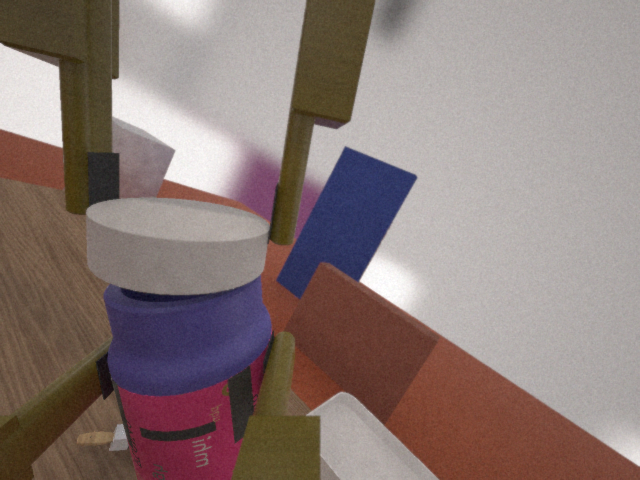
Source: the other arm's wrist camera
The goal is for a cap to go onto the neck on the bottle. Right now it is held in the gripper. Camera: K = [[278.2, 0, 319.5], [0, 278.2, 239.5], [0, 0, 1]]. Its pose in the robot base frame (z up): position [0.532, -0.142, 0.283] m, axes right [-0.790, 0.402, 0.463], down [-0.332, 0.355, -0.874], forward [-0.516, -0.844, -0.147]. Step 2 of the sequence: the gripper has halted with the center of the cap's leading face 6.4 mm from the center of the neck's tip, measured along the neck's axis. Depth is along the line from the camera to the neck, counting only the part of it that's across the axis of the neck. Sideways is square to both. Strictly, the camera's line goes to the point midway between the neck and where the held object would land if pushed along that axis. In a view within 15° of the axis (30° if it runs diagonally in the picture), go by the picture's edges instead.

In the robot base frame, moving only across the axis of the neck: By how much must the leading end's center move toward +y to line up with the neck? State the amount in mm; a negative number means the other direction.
0.0
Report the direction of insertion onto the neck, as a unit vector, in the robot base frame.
[-0.46, 0.10, -0.88]
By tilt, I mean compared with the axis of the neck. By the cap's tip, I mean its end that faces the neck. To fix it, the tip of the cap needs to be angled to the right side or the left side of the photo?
It needs to be angled to the right side.
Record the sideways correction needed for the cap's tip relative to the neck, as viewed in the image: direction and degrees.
Right, 10°
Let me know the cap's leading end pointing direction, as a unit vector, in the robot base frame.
[-0.30, 0.04, -0.95]
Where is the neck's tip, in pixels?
(189, 273)
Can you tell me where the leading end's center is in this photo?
(187, 258)
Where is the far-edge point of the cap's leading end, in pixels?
(184, 234)
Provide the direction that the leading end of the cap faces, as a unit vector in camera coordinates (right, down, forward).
[-0.19, 0.95, 0.26]
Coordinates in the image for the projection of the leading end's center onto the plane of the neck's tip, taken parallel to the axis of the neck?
(189, 273)
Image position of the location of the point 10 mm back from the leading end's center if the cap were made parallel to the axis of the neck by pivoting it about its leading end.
(183, 232)
